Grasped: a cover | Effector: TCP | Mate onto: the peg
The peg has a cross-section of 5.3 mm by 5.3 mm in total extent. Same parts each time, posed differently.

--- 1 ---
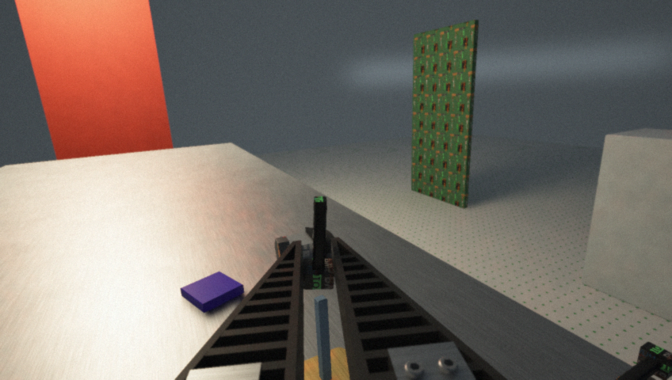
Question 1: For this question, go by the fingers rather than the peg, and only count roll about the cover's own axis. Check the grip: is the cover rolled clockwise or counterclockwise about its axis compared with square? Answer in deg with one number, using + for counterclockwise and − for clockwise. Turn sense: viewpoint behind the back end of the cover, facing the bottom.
0
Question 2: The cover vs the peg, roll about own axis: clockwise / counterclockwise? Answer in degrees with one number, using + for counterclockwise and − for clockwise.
-23
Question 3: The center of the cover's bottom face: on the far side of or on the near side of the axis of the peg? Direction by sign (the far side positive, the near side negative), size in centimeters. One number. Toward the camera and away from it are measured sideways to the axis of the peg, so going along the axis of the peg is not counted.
-0.5
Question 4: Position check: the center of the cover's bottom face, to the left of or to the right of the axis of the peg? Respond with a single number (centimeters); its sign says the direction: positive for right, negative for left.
-0.1
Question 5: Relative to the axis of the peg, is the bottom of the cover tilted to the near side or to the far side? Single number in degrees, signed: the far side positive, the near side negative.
5
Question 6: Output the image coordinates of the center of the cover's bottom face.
(318, 280)
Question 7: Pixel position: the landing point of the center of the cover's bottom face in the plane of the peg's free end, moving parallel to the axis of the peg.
(319, 303)

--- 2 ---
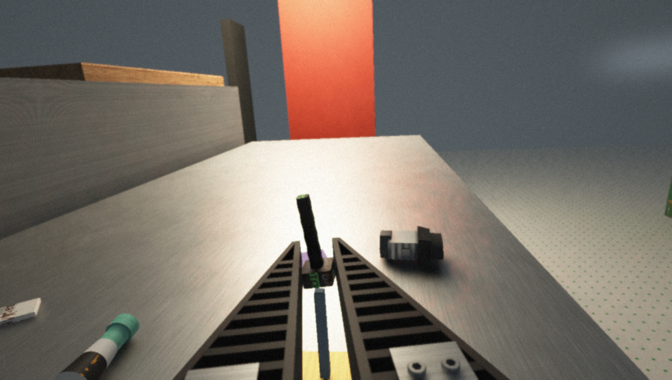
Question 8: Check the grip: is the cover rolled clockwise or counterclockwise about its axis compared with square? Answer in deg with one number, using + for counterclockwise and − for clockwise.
-11
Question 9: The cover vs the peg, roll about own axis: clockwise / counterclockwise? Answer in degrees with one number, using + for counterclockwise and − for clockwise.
0
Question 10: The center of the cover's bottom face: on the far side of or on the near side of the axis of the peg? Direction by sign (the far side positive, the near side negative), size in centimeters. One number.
0.0
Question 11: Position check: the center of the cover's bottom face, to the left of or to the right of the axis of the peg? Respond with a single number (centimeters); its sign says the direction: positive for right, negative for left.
0.1
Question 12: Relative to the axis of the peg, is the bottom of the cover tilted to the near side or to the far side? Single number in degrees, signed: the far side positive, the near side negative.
-1
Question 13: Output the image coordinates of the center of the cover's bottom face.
(320, 280)
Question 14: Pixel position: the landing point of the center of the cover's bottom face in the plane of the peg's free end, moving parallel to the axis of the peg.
(321, 290)

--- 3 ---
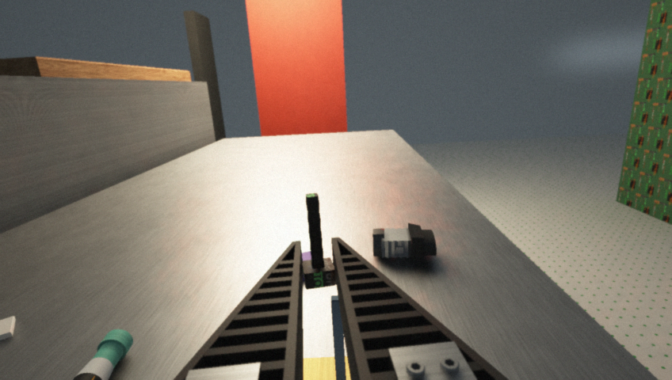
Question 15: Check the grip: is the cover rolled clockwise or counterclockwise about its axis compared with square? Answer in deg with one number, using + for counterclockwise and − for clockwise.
5
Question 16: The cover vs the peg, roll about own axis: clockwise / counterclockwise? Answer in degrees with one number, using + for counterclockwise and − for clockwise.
10
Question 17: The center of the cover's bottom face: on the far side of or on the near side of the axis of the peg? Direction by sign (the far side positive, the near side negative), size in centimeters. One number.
0.3
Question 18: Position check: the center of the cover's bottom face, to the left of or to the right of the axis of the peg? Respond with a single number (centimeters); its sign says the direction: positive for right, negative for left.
-0.8
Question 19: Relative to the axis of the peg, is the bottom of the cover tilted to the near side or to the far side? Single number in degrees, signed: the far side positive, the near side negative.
-2
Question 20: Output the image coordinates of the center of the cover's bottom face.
(319, 280)
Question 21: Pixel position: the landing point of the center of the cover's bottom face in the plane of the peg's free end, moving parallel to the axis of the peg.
(320, 295)
